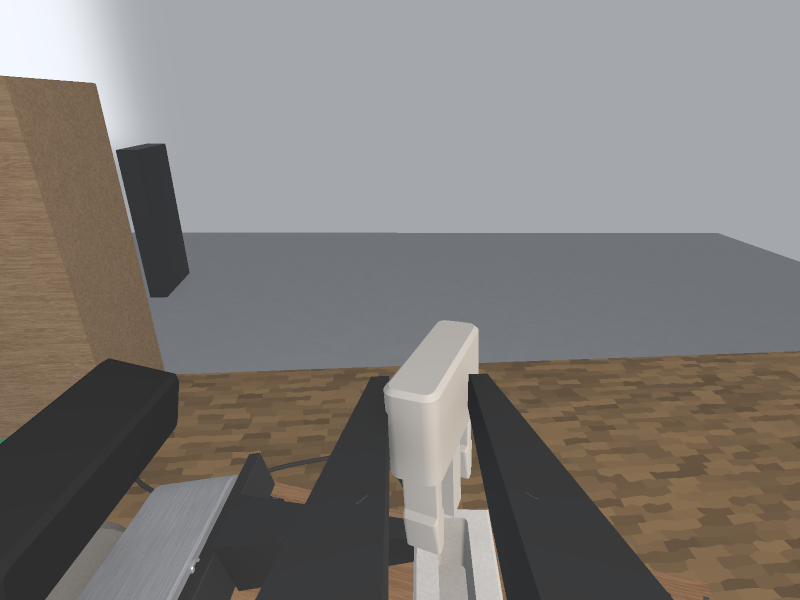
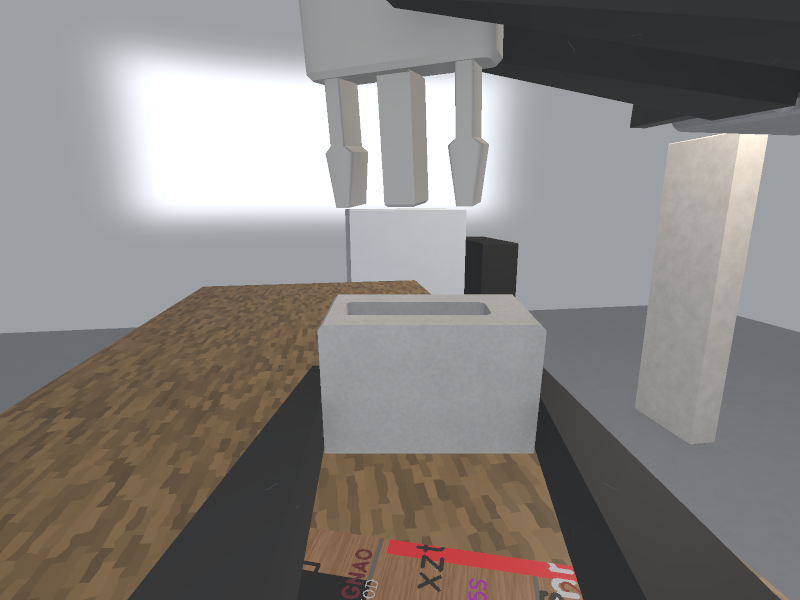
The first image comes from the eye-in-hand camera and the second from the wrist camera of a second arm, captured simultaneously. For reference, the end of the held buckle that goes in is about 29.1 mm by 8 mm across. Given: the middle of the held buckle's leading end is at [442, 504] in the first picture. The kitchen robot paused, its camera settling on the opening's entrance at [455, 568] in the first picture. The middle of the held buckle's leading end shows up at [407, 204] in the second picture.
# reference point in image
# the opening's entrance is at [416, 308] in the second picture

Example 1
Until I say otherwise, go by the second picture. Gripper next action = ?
Tilt the held buckle's back end 3° right, pivoting on its leading end. Roll it 21° counterclockwise, as seen from its back end. Shift the held buckle 2.0 mm right and 3.7 mm to the far side. Then guide it straight in.
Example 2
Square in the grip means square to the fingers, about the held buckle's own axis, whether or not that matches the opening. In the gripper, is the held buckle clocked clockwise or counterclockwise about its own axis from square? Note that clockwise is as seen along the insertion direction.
clockwise
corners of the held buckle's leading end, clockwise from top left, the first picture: [443, 464], [471, 471], [440, 555], [406, 543]
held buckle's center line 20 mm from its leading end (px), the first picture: [439, 439]
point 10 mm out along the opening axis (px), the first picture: [456, 542]
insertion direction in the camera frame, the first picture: [0.03, 0.91, 0.42]
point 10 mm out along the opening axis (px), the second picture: [416, 261]
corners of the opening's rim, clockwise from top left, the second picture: [347, 301], [484, 301], [492, 314], [341, 314]
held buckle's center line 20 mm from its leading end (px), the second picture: [402, 86]
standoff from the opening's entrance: 21.3 mm
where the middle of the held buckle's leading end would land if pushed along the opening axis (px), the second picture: [406, 313]
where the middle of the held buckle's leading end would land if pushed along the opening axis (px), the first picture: [441, 560]
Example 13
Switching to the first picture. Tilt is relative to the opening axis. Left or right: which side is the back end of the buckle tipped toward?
Left
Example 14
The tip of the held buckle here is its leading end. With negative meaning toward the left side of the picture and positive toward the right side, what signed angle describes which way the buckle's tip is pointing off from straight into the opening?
+2°
